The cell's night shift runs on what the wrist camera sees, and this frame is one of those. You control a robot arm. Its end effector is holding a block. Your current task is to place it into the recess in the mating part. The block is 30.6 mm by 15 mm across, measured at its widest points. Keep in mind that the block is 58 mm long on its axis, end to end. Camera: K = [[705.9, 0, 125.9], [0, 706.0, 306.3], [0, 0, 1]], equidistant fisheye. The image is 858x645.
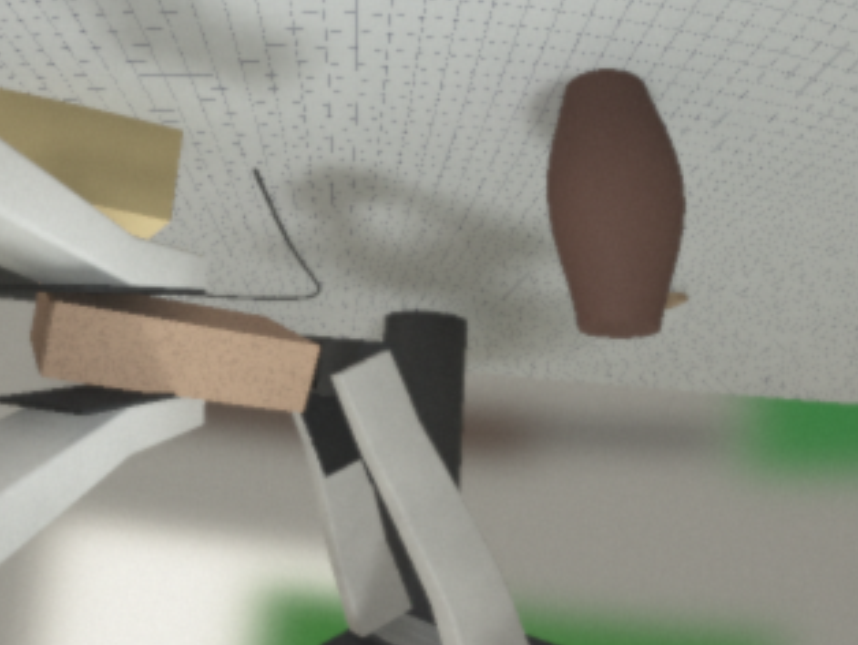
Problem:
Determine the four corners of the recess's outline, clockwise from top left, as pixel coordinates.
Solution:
(282, 337), (321, 341), (316, 389), (278, 379)
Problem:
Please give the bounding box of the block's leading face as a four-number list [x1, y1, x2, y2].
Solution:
[256, 319, 320, 408]
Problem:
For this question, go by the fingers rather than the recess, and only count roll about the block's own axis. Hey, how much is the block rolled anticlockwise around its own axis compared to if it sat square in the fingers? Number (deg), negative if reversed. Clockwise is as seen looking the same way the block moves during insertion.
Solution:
-11
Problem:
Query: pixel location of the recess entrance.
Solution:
(298, 361)
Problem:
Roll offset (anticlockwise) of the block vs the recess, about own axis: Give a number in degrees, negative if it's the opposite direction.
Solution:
-11
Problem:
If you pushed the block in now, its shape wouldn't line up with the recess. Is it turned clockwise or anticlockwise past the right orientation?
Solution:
It's turned clockwise past it.
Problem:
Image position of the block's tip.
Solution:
(285, 361)
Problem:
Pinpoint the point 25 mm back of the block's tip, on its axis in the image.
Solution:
(185, 345)
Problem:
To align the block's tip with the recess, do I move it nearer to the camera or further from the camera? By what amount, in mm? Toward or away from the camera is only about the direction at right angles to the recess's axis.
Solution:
Hard to tell from this view: probably between 82.0 mm further and 92.0 mm further. I'd look again from closer, or from another side.
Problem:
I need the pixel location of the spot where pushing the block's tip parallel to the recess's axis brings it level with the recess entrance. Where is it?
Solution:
(442, 370)
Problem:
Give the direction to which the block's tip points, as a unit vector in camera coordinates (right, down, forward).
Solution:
[0.96, 0.16, 0.22]
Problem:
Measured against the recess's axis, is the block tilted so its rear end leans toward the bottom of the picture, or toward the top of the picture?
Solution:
up
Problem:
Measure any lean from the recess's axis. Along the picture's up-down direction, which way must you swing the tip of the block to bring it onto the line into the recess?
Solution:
Upward
